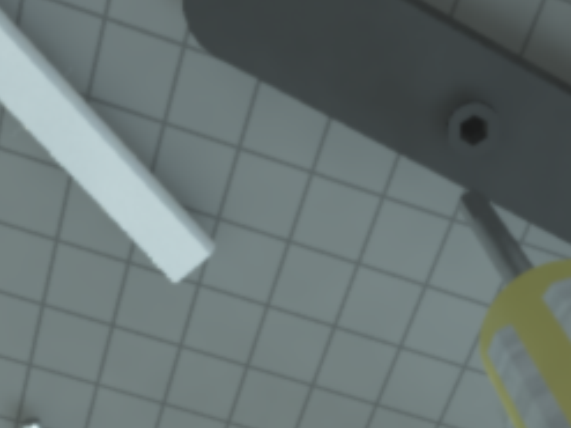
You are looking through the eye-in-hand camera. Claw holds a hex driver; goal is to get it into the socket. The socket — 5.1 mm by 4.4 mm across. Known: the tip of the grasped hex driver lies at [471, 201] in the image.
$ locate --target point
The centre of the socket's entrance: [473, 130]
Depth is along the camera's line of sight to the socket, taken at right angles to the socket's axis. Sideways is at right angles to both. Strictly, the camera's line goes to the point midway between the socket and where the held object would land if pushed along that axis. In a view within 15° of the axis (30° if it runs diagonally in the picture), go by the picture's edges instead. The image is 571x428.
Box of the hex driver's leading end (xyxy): [459, 188, 483, 214]
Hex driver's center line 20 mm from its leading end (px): [504, 252]
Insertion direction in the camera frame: [0.00, -0.53, 0.85]
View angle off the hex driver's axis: 26 degrees
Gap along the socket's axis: 7 mm
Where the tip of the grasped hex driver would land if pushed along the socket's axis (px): [467, 188]
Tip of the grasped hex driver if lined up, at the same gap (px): [478, 141]
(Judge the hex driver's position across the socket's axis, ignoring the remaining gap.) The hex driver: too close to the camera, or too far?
Too far
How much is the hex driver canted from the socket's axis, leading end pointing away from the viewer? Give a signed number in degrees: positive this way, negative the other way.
-6
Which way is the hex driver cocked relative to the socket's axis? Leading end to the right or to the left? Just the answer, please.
Left
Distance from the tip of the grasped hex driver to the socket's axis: 10 mm
